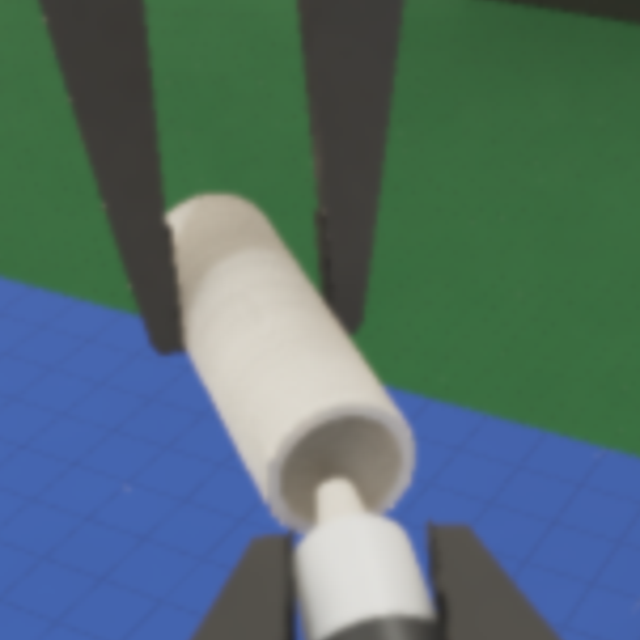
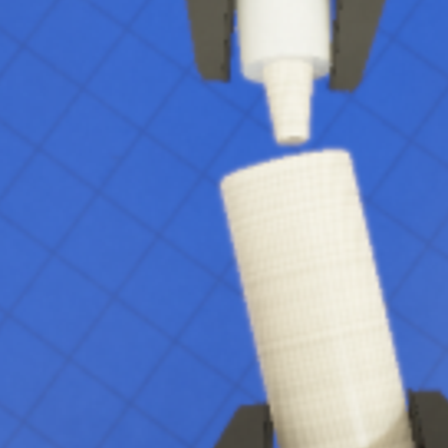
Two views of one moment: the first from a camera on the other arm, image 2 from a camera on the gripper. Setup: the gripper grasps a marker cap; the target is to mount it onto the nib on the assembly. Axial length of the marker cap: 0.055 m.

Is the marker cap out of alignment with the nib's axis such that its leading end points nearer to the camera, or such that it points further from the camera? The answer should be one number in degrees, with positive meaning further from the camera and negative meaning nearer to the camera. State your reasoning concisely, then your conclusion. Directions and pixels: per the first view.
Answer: Leading end at (341, 471)
50 mm back along its center line: (220, 269)
If it were straight, that would be at (276, 221)
The difference has a component of 28.8 px further from the camera
At about 6.32 px/mm, that's 28.8 / 6.32 = 4.6 mm
Its rear end leans asin(4.6 / 50) = 5° that way, so its leading end points nearer to the camera
Answer: -5
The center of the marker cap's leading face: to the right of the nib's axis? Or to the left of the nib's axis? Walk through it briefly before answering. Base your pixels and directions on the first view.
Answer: Leading end at (341, 471), nib at (335, 494)
Gap along the axis ≈ 3.6 mm
Pushed straight on, it lands at (347, 493)
Its miss has a component of 11.4 px to the right
Scale that way ≈ 9.47 px/mm
Offset = 11.4 / 9.47 = 1.2 mm
Answer: Right
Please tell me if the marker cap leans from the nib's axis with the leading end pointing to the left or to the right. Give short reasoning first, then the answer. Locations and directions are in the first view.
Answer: Leading end at (341, 471)
50 mm back along its center line: (220, 269)
If it were straight, that would be at (276, 221)
The difference has a component of 65.7 px to the left
At about 7.61 px/mm, that's 65.7 / 7.61 = 8.6 mm
Its rear end leans asin(8.6 / 50) = 10° that way, so its leading end points to the right
Answer: Right
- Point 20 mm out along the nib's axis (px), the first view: (306, 379)
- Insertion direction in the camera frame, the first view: [0.19, 0.60, -0.78]
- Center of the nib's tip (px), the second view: (292, 140)
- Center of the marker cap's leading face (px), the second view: (284, 167)
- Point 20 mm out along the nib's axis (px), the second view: (301, 290)
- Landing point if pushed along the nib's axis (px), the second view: (282, 141)
